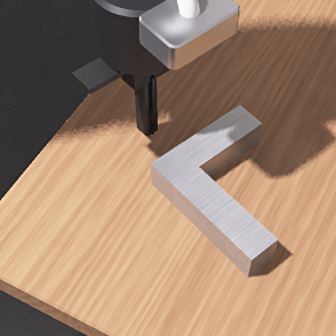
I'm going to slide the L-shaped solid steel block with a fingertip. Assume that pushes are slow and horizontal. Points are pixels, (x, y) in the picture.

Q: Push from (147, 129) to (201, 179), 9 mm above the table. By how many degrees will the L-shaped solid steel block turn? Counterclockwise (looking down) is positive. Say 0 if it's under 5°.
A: 0
